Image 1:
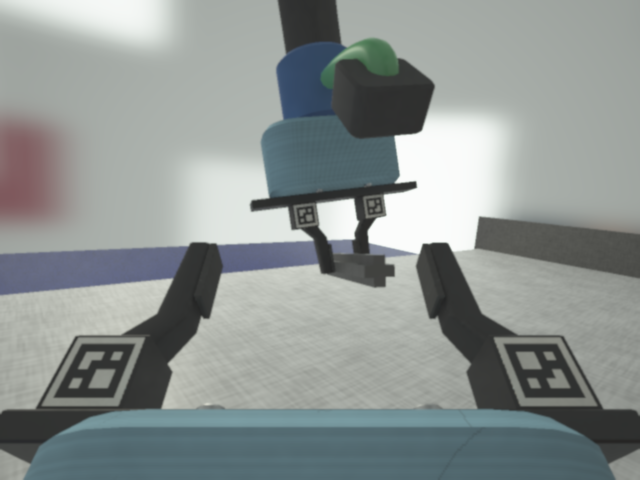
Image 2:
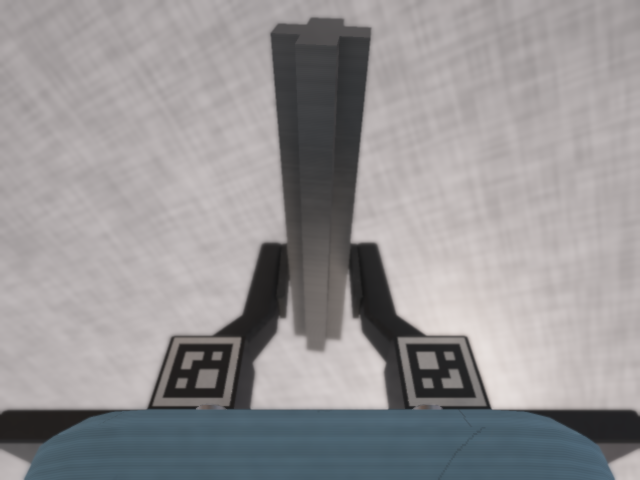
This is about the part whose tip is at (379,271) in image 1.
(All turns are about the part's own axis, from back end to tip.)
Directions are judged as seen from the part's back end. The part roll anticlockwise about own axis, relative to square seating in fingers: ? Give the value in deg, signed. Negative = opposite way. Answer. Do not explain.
7
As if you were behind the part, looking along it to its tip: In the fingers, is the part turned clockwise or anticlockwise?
Anticlockwise
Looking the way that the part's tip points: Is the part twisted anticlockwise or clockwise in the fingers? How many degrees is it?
Anticlockwise, 7°
